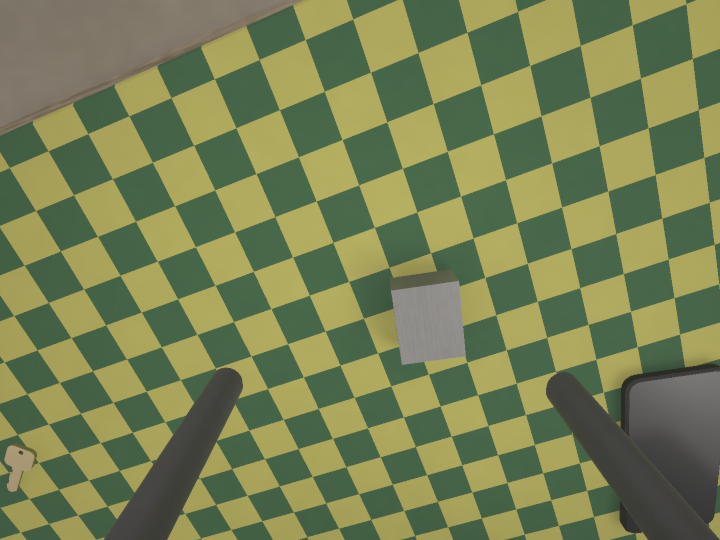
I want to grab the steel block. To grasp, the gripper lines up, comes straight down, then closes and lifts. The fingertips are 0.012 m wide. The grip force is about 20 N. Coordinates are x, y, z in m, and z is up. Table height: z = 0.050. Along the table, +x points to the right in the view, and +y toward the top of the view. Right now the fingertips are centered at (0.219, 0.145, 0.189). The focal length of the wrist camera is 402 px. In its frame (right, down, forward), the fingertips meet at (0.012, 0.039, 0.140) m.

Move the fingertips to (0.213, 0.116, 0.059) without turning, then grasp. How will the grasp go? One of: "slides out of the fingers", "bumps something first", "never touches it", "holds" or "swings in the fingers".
bumps something first

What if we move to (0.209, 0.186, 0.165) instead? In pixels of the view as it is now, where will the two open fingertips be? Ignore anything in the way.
(225, 250) and (504, 253)

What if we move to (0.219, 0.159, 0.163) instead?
(260, 312) and (521, 315)

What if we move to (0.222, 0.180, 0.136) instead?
(277, 247) and (510, 249)

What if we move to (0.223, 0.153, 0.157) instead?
(272, 321) and (522, 324)
